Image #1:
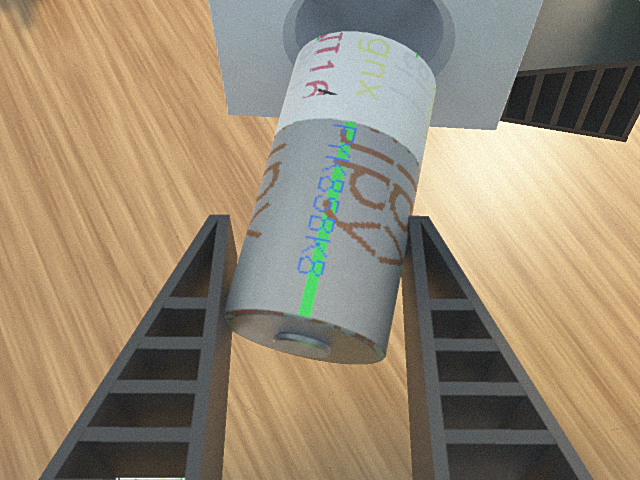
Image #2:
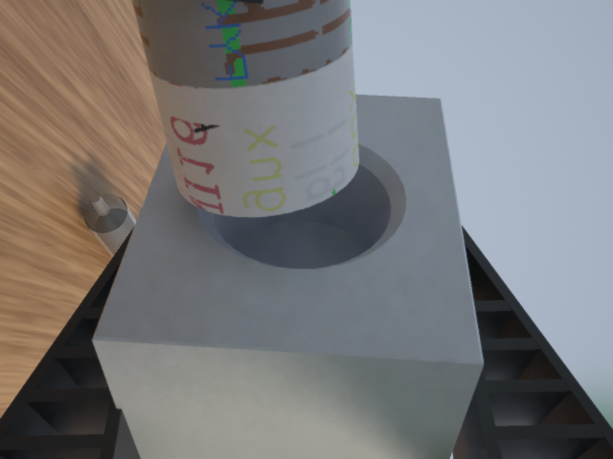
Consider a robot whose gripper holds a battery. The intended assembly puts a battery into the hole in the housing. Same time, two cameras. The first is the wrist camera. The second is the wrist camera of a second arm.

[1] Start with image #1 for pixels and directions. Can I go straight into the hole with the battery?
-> Not yet. Swing the battery's rear end 9° right and 7° towards the camera, pivoting on its leading end. Shift the battery 5 mm towards the camera. Then slide it straight in.

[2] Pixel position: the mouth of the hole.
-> (367, 42)

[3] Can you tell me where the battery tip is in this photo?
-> (365, 78)

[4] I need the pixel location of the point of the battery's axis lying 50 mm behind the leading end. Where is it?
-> (302, 341)

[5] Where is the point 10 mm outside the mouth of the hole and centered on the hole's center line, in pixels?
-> (365, 84)

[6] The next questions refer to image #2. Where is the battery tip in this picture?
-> (268, 168)

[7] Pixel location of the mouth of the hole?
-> (301, 192)

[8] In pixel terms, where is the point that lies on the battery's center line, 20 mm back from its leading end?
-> (247, 29)

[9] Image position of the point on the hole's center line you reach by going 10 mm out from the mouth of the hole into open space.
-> (302, 137)

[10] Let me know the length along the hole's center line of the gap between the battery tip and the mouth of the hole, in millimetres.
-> 4 mm

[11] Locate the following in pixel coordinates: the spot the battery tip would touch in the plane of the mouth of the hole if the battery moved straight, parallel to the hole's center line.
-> (268, 190)

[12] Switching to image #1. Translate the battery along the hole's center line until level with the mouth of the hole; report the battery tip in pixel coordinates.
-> (365, 61)

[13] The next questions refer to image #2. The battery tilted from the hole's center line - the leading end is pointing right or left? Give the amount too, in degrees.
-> Right, 6°

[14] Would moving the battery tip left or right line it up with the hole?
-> Right
